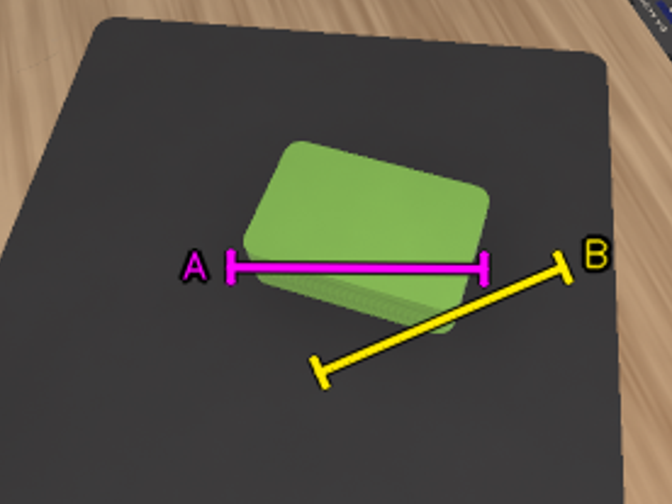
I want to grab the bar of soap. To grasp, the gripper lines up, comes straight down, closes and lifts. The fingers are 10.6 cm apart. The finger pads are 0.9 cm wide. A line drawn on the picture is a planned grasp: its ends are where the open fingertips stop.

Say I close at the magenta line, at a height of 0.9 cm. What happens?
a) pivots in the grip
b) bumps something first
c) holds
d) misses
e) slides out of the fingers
c
